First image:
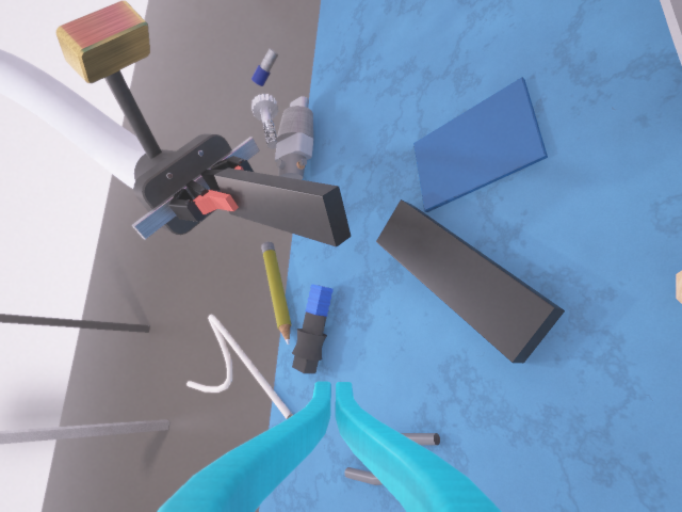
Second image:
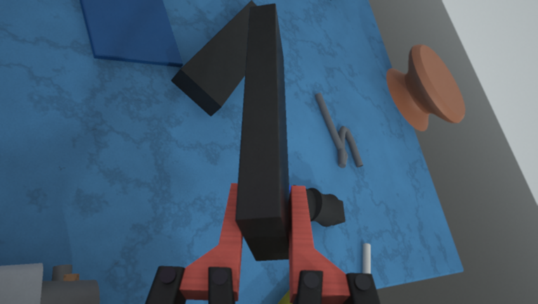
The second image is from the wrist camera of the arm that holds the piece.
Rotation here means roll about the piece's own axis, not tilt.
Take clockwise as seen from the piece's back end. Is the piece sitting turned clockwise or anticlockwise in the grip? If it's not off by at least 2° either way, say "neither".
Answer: anticlockwise
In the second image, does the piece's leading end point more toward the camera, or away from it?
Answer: away
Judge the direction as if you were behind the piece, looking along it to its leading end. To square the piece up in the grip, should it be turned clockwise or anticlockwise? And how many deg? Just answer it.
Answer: 11° clockwise
